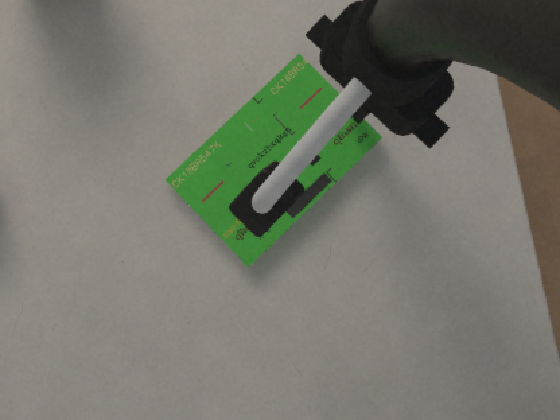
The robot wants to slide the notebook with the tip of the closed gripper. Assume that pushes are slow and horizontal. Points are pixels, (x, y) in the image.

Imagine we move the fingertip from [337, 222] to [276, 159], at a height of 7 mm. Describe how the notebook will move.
It slides along with almost no turn.
